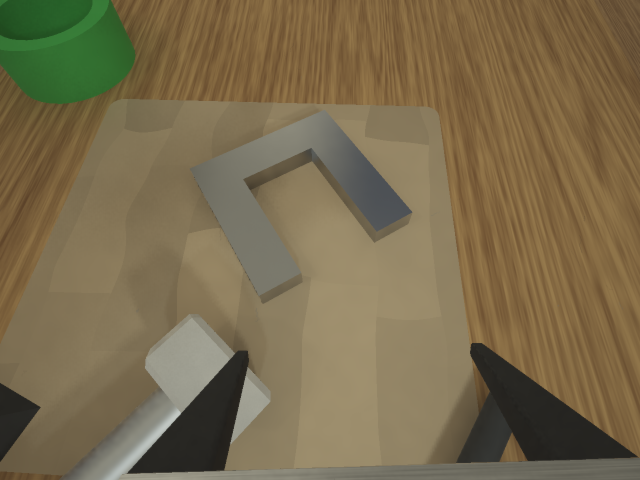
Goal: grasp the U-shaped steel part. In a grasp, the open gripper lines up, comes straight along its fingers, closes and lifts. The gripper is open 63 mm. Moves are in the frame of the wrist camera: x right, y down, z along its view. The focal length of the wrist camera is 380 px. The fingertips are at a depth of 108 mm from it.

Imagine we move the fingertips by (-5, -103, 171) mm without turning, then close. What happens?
A finger hits the U-shaped steel part on the way in.
